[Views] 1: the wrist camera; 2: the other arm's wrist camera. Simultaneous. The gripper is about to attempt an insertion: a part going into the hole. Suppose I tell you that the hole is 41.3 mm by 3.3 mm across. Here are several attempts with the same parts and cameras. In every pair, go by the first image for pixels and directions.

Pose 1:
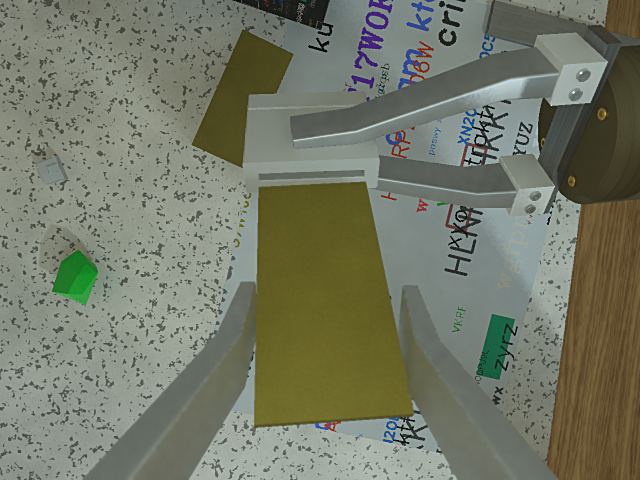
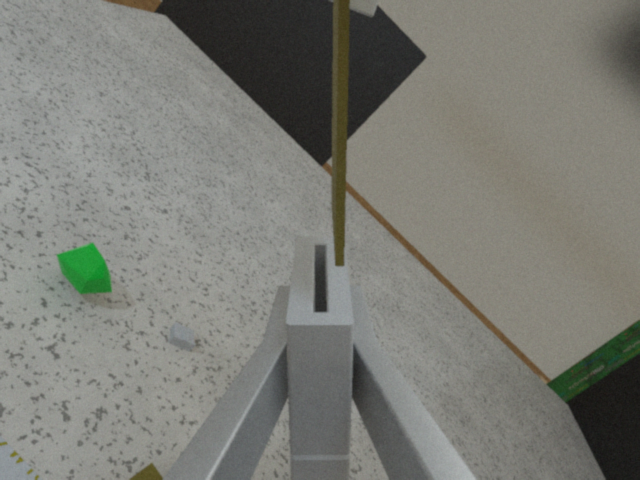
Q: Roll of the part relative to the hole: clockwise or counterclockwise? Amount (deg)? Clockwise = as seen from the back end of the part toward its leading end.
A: 0.0 degrees
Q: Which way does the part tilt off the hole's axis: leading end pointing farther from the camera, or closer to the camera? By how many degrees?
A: closer, 0.1 degrees
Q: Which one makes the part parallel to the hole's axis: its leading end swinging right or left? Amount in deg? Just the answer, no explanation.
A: right, 1.1 degrees

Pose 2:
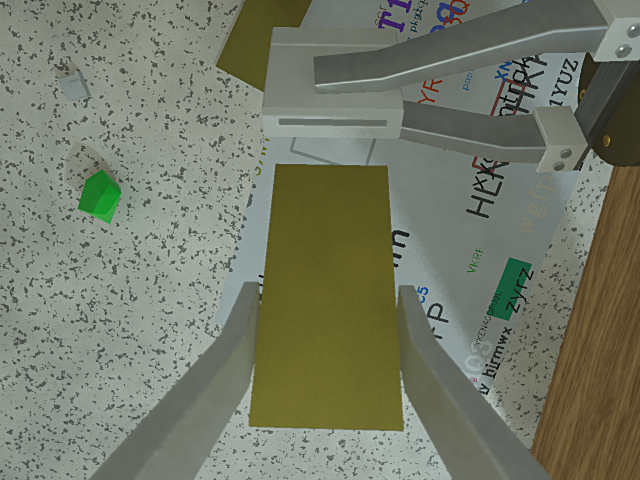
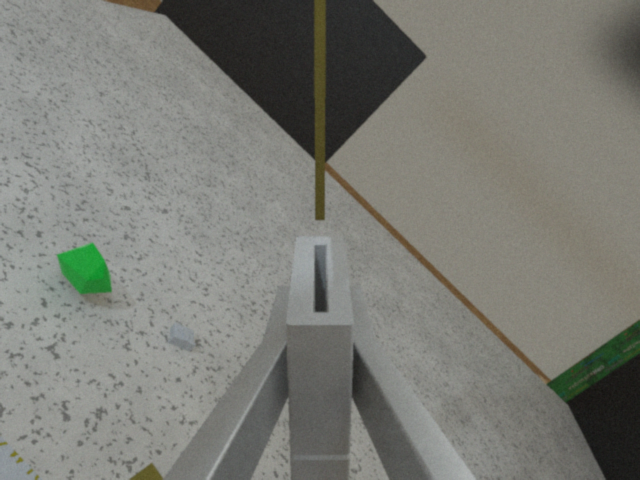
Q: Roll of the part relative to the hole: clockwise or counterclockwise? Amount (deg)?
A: 0.0 degrees
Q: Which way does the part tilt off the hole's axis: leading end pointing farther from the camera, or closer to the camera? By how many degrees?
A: 0.0 degrees
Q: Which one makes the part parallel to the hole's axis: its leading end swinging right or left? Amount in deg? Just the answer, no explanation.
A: 0.0 degrees

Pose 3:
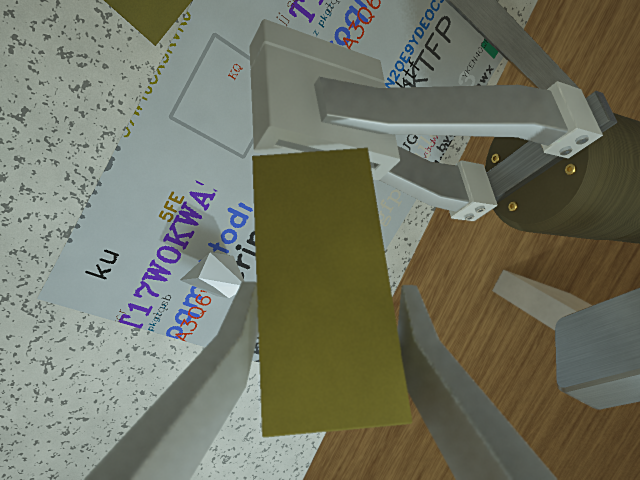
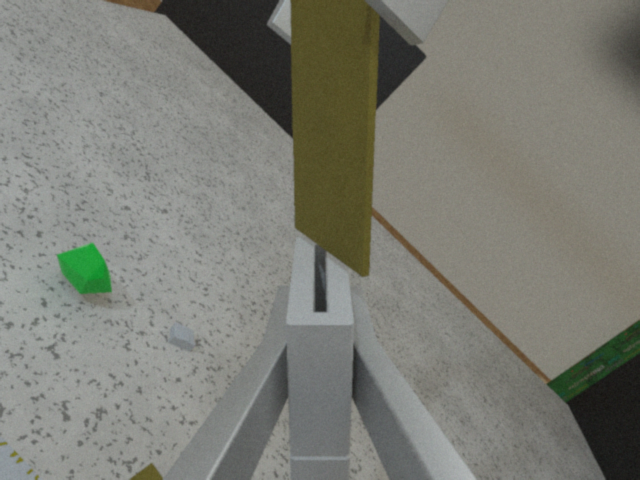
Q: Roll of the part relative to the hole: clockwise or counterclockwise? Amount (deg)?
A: counterclockwise, 27.7 degrees
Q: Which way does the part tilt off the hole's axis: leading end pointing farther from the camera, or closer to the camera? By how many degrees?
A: farther, 0.1 degrees
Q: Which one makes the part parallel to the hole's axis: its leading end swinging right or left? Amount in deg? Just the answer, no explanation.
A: left, 0.2 degrees

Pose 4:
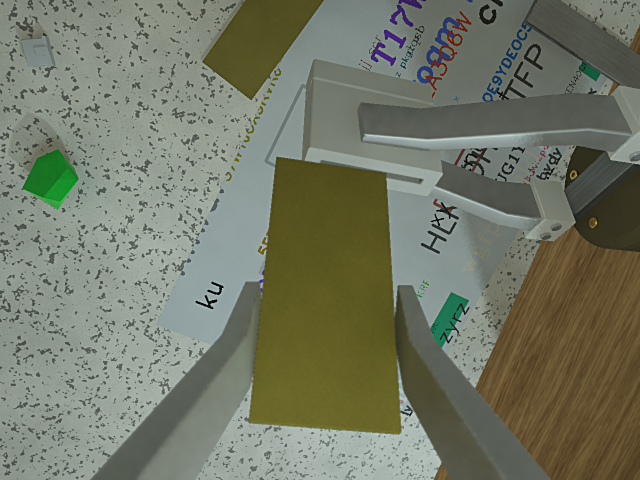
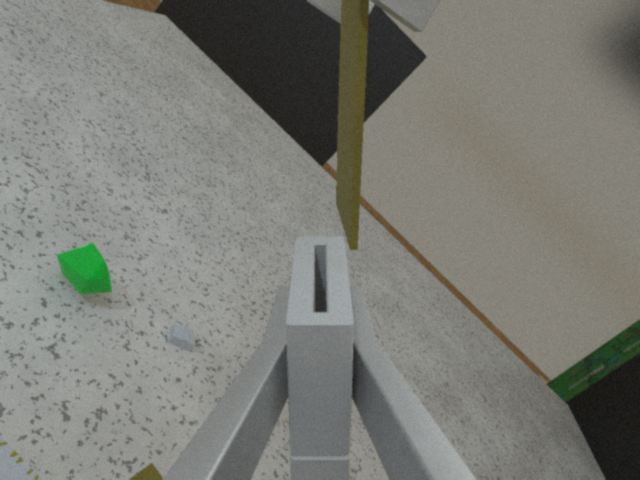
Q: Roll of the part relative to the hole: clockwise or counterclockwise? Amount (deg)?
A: counterclockwise, 3.6 degrees
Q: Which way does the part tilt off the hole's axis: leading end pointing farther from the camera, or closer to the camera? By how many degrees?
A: farther, 0.9 degrees
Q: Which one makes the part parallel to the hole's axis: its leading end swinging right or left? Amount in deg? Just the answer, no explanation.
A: left, 0.1 degrees

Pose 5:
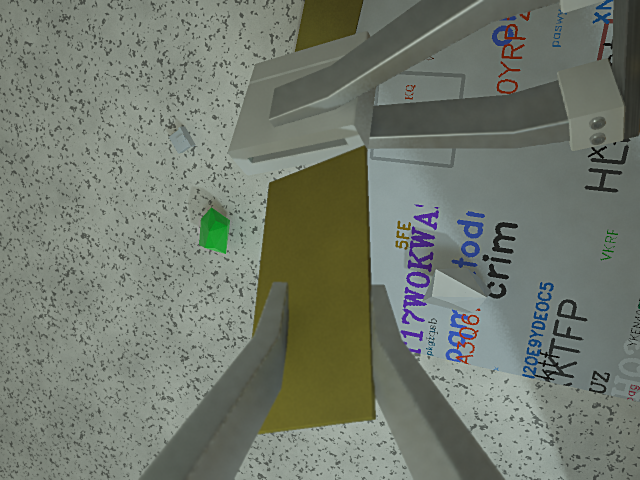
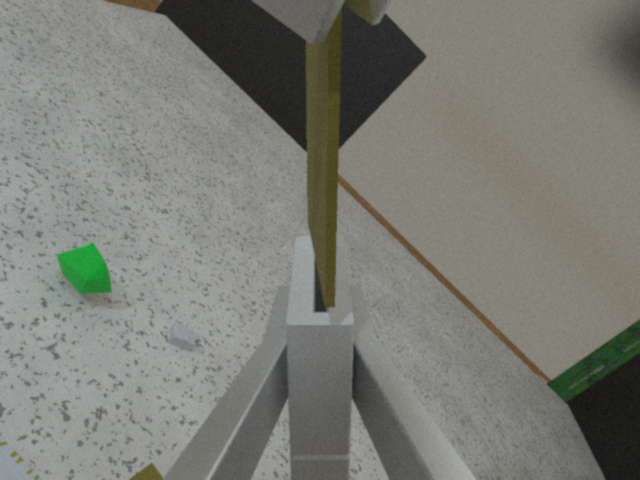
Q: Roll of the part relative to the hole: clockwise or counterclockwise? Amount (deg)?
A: counterclockwise, 6.6 degrees
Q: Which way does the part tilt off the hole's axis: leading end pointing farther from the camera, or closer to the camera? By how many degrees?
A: farther, 4.4 degrees
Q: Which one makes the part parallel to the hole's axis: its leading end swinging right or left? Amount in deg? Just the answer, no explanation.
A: right, 6.1 degrees

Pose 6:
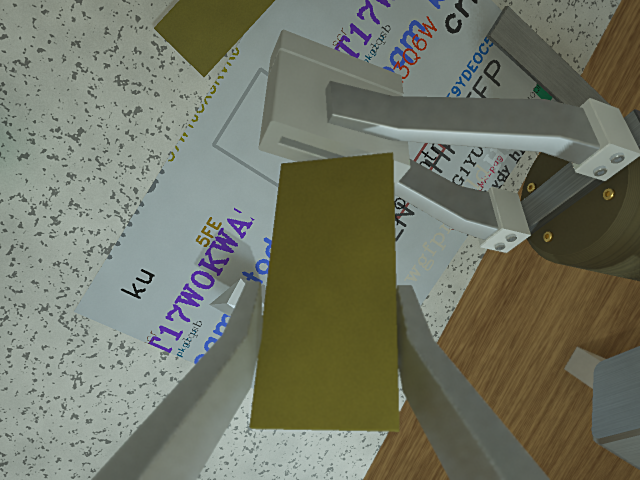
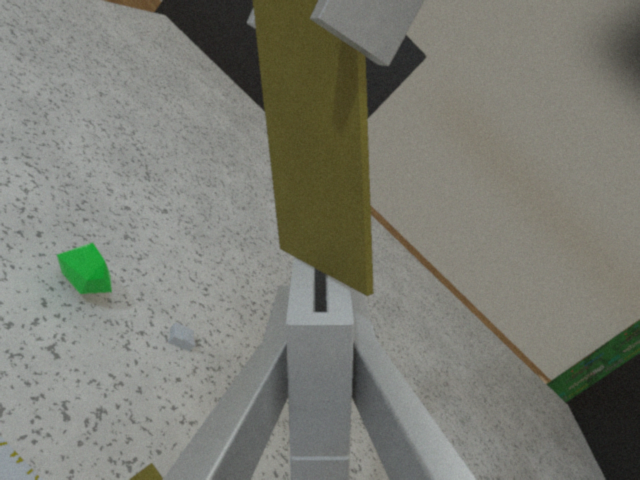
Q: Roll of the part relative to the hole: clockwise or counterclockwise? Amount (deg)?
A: counterclockwise, 35.4 degrees
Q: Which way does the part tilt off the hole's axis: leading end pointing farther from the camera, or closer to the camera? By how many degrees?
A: closer, 3.7 degrees
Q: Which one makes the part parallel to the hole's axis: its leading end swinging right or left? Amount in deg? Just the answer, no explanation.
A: left, 1.7 degrees
